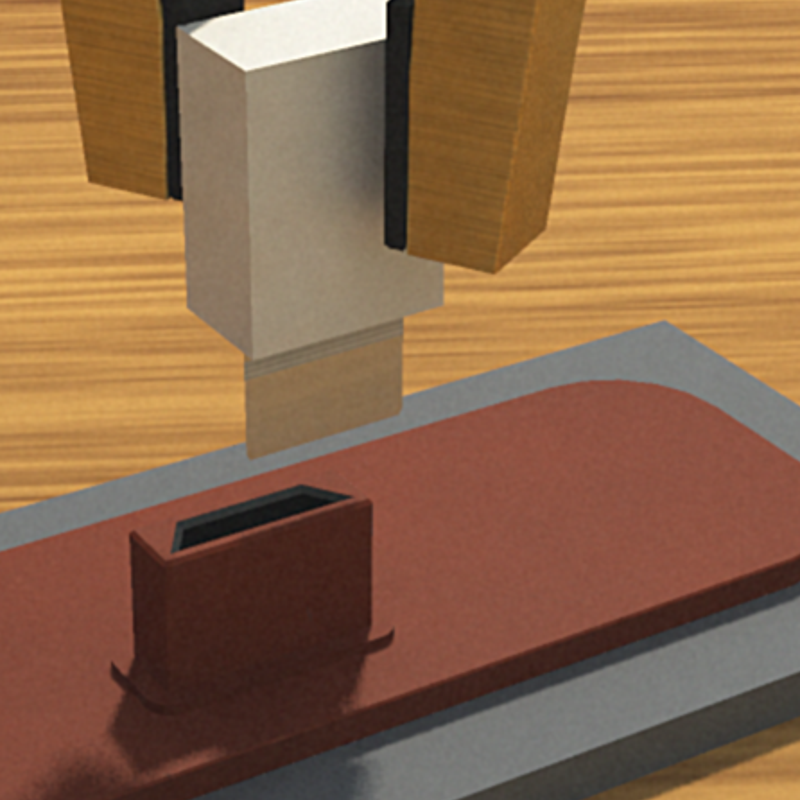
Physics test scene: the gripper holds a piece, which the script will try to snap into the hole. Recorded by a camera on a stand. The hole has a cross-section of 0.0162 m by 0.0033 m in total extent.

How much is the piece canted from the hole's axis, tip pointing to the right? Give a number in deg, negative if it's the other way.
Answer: 0
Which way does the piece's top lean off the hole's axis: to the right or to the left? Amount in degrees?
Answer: 0°
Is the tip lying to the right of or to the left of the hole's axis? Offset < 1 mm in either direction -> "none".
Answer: right
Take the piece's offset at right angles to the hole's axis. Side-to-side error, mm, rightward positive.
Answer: 5.7 mm
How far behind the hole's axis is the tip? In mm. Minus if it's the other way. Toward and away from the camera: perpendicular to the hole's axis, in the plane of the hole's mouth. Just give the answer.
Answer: +2.8
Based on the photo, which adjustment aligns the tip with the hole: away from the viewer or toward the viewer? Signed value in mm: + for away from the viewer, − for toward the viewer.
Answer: -2.8
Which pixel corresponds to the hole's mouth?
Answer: (252, 513)
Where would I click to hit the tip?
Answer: (316, 430)
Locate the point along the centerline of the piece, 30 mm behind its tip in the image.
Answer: (312, 110)
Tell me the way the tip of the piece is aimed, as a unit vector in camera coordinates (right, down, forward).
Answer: [0.01, 0.89, 0.45]
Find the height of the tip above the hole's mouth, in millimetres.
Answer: 6.6 mm
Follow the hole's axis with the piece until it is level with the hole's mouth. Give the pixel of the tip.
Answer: (317, 496)
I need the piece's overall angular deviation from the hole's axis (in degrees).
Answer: 0°
